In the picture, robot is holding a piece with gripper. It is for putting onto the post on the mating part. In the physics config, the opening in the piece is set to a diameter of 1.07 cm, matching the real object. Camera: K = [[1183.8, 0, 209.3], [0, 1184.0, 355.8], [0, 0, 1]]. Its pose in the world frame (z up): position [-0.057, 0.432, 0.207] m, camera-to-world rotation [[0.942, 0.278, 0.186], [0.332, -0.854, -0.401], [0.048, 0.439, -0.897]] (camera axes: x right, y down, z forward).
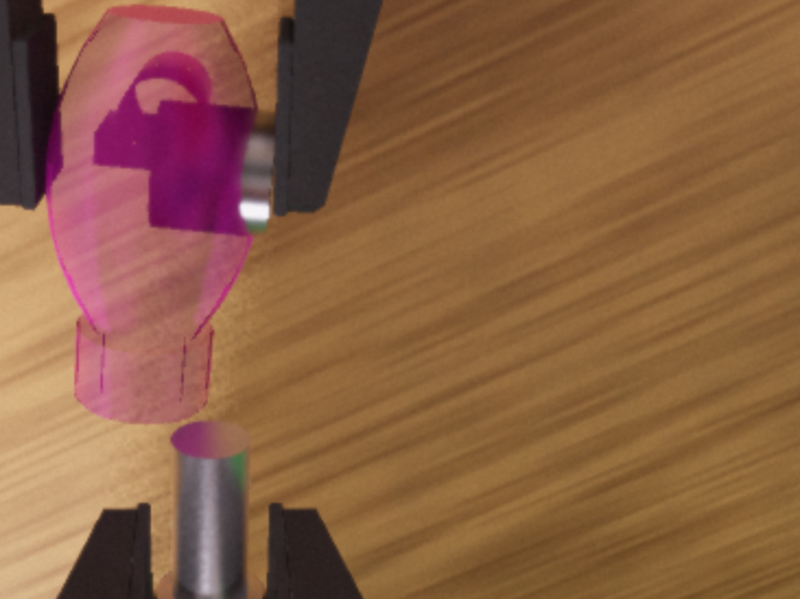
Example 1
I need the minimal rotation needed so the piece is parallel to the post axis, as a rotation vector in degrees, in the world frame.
[0, 0, 4]

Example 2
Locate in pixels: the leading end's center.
[141, 394]

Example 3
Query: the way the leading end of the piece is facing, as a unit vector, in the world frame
[0.25, -0.97, 0.03]

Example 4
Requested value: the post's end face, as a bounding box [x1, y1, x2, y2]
[170, 420, 250, 458]

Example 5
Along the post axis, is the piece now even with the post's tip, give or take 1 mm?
Yes

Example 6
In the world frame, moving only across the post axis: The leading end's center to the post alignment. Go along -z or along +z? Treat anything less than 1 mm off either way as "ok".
+z

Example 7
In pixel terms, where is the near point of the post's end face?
[211, 458]

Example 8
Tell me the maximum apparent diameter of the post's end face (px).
80 px

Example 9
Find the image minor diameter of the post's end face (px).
38 px

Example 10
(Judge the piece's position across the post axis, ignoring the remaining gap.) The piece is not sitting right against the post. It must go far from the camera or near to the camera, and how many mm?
Near to the camera, by 10.9 mm.

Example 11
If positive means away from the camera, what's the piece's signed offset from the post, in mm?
+10.9 mm

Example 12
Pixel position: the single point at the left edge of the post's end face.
[170, 439]

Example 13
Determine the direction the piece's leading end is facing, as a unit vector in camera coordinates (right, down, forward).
[-0.08, 0.91, 0.40]

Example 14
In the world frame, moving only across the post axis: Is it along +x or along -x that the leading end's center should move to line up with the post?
+x

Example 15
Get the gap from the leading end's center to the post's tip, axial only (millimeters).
0.8 mm

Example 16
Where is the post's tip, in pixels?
[210, 439]

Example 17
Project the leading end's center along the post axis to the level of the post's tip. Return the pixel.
[141, 400]

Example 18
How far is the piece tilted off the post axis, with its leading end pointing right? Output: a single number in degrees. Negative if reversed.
-4.5
